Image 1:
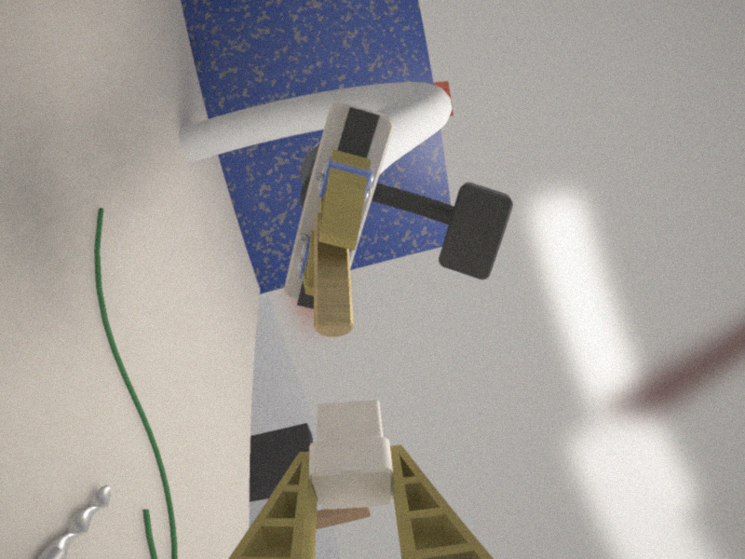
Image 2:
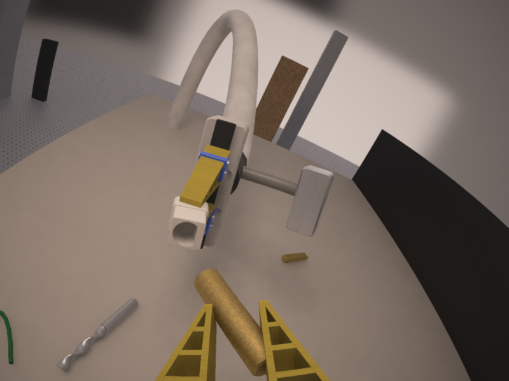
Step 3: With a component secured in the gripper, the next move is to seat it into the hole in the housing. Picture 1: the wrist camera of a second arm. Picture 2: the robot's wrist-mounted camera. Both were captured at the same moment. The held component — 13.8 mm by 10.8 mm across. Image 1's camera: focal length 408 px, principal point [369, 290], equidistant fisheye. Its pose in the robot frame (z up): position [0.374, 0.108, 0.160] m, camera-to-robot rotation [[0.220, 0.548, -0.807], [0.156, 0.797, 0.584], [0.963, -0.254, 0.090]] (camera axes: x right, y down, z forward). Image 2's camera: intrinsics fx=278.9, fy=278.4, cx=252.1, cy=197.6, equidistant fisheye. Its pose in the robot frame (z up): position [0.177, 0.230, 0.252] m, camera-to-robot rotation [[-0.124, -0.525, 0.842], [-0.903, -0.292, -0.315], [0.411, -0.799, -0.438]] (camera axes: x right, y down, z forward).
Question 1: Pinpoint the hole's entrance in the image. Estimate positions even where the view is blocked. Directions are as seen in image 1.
[349, 420]

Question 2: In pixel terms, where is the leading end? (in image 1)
[333, 329]

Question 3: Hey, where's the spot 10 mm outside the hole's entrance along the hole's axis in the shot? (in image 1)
[348, 396]

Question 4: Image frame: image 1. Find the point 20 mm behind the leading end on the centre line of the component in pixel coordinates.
[332, 281]

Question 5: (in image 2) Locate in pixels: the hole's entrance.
[186, 234]

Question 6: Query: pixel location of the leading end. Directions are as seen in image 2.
[207, 278]

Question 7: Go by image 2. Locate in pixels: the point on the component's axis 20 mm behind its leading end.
[227, 308]

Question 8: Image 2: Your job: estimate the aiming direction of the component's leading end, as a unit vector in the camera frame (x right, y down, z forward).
[-0.53, -0.43, 0.73]

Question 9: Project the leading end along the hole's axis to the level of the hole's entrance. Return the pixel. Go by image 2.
[205, 243]

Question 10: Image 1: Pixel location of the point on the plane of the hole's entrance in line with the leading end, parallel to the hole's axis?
[334, 396]

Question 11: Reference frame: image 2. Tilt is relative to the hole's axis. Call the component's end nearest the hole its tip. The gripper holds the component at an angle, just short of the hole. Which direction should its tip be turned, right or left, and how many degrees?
Right, 23 degrees

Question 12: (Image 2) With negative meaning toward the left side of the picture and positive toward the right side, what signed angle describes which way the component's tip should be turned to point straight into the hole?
+23°

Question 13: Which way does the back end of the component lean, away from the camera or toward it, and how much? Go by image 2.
Away from the camera, 4 degrees.

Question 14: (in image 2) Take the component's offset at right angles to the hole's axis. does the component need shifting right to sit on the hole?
no

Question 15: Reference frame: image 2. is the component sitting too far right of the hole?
yes

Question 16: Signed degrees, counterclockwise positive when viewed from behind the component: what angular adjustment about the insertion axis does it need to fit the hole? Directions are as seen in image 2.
-9

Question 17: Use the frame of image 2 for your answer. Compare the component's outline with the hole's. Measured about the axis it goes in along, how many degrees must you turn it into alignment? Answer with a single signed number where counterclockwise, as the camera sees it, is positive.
-9 degrees

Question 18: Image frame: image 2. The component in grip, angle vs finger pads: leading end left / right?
left

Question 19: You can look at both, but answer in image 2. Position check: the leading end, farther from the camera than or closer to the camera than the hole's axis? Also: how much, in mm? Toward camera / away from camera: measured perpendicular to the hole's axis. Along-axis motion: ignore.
5.6 mm farther

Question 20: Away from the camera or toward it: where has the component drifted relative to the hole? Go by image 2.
Away from it

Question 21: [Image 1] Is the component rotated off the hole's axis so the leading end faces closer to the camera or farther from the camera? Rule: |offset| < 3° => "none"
farther

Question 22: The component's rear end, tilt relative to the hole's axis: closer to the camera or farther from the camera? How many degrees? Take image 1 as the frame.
24° closer
